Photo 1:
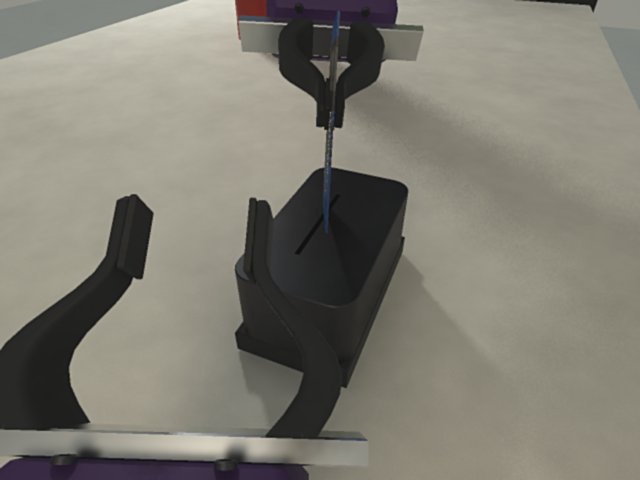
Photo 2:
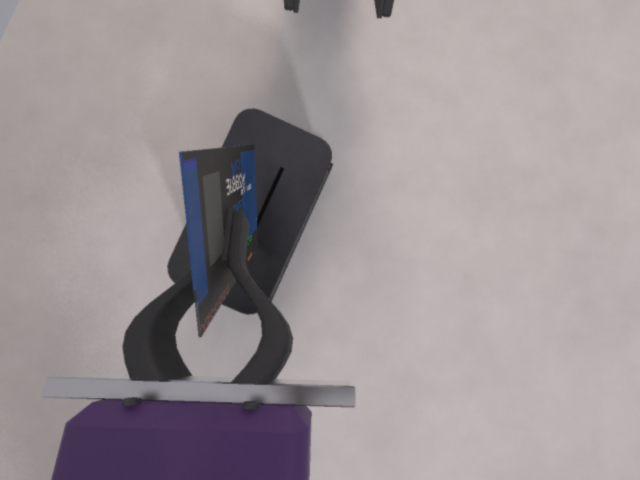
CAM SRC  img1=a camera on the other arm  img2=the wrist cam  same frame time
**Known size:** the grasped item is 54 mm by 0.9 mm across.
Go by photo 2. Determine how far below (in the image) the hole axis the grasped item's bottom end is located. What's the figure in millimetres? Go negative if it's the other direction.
-7.0
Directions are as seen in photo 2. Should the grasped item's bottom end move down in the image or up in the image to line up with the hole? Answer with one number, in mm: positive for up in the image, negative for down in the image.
-7.0
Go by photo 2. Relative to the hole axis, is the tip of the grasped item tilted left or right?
Right
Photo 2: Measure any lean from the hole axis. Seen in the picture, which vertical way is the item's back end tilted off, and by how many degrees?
Down, 19°
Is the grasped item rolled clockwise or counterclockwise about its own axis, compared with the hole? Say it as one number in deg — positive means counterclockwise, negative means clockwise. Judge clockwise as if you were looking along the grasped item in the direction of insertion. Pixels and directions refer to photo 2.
+23
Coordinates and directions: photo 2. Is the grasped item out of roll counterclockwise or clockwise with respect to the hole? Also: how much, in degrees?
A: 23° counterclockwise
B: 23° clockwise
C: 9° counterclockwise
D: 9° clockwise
A
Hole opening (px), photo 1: (319, 221)
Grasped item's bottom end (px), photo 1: (324, 215)
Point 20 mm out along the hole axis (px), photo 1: (319, 188)
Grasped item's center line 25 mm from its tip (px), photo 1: (327, 164)
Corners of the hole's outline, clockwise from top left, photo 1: (336, 194), (340, 195), (299, 255), (294, 253)
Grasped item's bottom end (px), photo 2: (255, 197)
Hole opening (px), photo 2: (262, 212)
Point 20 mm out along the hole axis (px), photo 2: (256, 207)
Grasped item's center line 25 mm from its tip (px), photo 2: (244, 207)
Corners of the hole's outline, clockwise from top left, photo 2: (280, 166), (284, 168), (243, 258), (239, 256)
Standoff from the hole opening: 9.0 mm
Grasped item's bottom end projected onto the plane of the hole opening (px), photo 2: (257, 199)
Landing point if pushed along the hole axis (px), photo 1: (324, 230)
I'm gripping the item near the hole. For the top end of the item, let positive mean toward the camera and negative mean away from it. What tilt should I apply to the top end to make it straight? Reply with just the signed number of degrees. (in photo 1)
19
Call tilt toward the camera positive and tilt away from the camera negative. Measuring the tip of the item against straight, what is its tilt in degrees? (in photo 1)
+19°
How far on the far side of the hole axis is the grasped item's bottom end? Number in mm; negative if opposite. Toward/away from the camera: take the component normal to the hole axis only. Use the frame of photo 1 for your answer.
-6.9
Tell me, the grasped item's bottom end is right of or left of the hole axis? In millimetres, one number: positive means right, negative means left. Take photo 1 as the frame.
+2.6
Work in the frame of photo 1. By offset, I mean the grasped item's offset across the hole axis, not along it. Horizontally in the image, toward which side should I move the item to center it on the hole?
The left.
